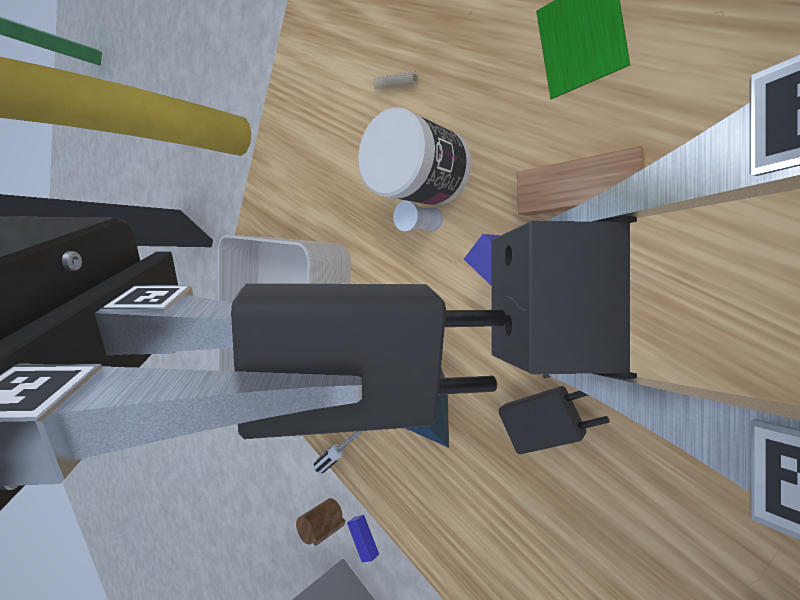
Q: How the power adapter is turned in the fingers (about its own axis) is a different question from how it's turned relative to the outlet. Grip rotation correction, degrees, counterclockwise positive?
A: -7°
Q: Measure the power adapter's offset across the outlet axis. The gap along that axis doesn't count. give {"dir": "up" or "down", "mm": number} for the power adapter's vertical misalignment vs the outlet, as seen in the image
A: {"dir": "down", "mm": 16.5}
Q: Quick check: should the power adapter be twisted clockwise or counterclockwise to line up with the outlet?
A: counterclockwise
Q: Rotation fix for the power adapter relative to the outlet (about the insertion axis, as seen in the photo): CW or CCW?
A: CCW
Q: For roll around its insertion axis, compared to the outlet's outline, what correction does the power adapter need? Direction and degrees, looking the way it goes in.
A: Counterclockwise 16°
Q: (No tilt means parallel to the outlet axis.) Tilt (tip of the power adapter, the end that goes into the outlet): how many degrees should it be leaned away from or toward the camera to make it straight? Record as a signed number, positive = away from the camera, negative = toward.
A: -8°
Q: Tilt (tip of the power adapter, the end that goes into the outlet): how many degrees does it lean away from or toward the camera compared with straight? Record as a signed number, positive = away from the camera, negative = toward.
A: 8°
